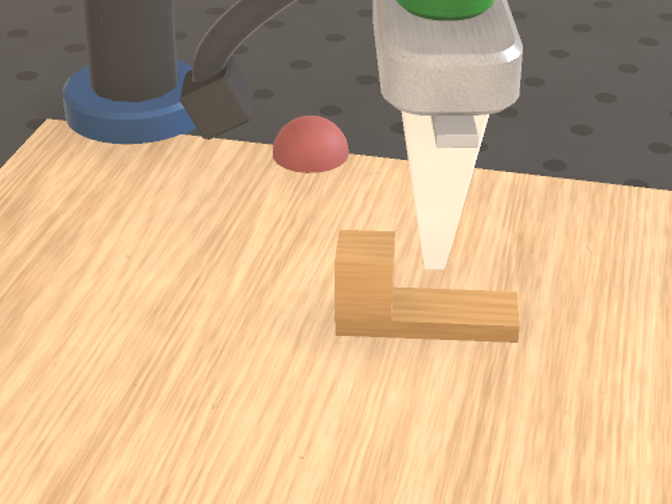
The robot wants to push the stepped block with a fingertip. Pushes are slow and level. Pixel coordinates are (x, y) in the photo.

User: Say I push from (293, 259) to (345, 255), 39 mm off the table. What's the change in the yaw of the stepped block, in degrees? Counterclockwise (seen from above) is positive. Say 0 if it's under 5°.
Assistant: 0
